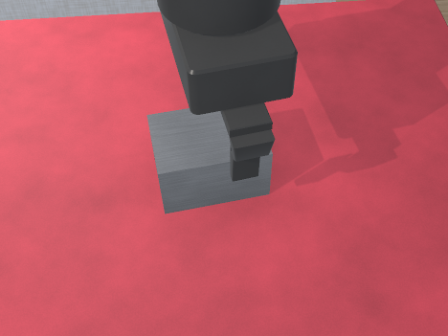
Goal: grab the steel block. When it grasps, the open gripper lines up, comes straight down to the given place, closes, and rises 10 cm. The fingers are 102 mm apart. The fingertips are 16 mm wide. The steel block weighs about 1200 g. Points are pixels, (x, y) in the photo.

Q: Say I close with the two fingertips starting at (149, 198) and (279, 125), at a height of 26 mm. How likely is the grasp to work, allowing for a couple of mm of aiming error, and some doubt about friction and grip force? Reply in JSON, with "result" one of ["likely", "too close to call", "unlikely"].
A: {"result": "too close to call"}
